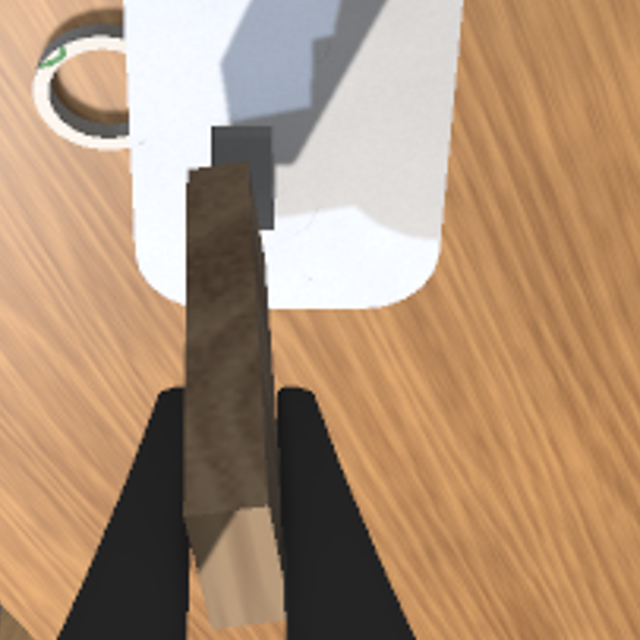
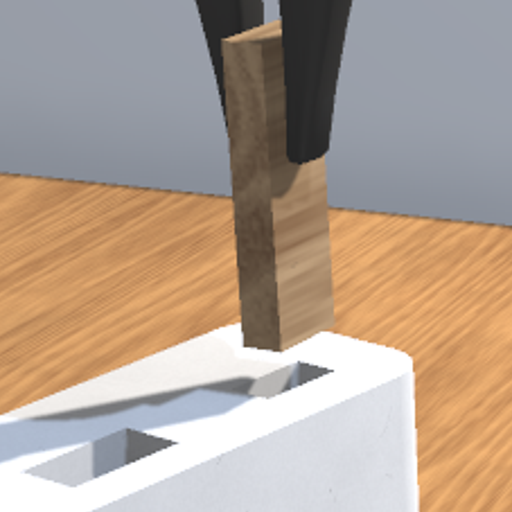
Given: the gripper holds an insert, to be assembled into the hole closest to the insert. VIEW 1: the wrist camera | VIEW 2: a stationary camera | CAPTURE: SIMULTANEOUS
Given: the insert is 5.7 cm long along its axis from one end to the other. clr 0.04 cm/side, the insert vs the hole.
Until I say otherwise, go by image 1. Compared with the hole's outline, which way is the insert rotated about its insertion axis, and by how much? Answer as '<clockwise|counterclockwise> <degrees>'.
counterclockwise 8
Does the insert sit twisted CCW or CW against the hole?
It sits twisted 8° CCW.
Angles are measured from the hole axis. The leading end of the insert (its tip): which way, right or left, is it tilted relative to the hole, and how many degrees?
Left, 2°
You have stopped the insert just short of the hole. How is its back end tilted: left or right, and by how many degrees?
Right, 2°
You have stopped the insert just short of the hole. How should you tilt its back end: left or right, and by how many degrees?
Left, 2°
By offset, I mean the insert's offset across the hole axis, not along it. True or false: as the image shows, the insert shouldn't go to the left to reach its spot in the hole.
True
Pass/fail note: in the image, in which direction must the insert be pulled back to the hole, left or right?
Right
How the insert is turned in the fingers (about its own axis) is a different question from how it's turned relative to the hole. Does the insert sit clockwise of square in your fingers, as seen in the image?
No
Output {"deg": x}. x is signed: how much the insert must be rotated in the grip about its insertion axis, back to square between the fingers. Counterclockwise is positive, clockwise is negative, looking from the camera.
{"deg": -8}
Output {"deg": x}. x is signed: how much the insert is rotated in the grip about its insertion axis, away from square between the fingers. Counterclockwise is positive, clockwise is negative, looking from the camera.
{"deg": 8}
